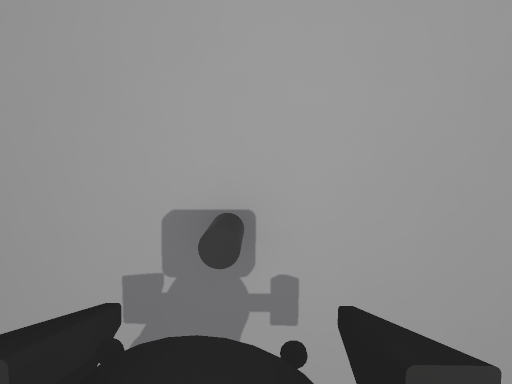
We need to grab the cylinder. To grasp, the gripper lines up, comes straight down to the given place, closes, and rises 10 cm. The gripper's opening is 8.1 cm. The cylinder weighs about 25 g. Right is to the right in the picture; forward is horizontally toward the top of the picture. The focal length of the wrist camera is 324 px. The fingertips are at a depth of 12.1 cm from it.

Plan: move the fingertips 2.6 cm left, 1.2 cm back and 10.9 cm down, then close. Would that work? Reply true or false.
false

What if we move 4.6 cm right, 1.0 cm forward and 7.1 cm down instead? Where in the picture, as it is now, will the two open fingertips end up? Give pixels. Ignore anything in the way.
(249, 240) and (386, 242)

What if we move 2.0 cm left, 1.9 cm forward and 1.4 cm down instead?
(85, 252) and (281, 255)

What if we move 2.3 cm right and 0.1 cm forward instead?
(183, 309) and (400, 312)

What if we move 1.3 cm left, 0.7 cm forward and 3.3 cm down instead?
(122, 266) and (293, 269)

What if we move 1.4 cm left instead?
(84, 313) and (300, 316)

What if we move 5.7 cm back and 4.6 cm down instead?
(162, 374) and (313, 377)

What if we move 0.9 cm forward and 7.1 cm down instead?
(171, 242) and (308, 243)

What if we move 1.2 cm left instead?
(89, 313) and (305, 316)
